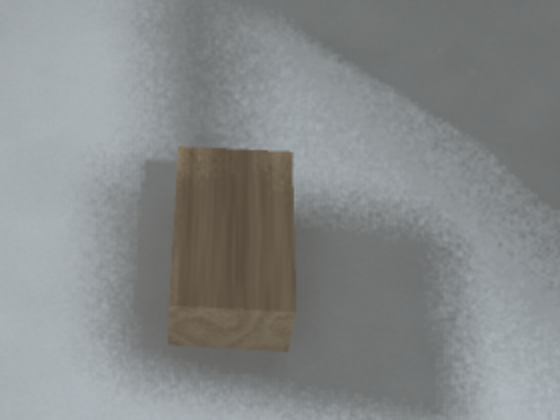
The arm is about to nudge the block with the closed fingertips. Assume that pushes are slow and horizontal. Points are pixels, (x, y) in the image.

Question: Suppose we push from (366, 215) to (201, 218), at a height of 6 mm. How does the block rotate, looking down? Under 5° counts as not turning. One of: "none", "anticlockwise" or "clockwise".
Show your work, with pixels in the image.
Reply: In the image, it goes mostly left.
The center of mass is at (231, 246).
The push's line passes above the center of mass.
Pushing left, above the center of mass, turns it counterclockwise.
Answer: anticlockwise
